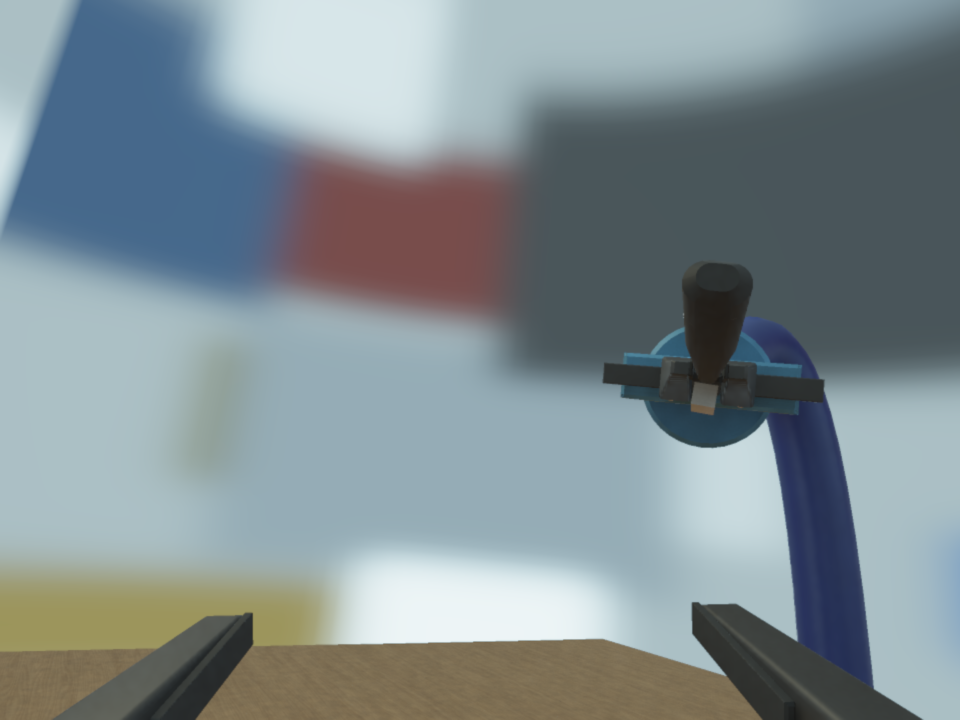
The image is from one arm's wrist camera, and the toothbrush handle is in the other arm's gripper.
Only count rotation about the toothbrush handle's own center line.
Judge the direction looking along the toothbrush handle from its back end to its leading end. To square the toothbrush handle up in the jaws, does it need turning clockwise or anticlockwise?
clockwise
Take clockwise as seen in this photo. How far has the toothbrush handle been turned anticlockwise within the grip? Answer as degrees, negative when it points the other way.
-5
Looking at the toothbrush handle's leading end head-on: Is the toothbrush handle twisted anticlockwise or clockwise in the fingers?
clockwise
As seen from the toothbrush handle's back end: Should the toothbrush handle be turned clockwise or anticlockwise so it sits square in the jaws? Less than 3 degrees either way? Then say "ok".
clockwise
